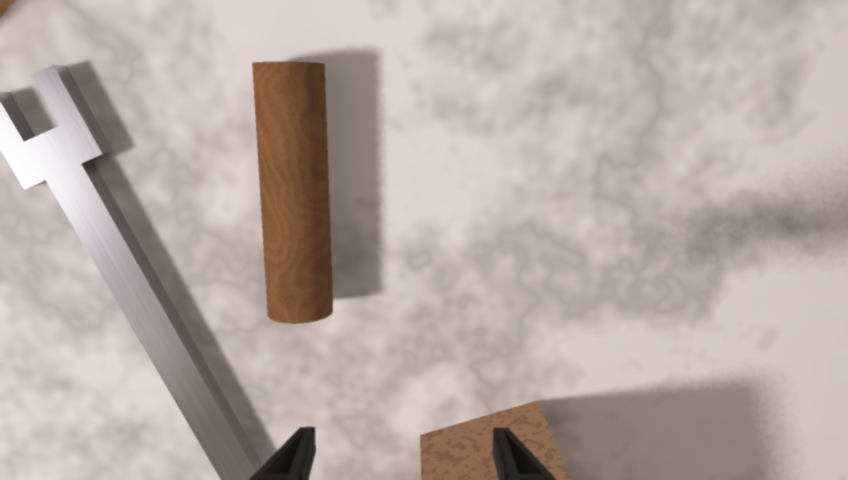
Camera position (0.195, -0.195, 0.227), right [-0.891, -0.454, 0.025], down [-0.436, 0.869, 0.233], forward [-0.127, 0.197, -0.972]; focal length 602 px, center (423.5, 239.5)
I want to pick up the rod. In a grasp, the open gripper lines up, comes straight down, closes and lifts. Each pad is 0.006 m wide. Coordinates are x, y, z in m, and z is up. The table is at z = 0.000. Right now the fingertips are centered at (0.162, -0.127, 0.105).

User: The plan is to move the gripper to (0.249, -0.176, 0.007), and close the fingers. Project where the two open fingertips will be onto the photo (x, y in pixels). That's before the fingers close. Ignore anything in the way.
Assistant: (189, 73) and (303, 76)

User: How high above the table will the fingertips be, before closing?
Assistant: 0.007 m

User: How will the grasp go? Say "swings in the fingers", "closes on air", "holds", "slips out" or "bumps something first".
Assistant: bumps something first

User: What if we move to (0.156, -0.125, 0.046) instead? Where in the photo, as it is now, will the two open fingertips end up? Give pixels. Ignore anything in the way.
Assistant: (359, 350) and (482, 351)
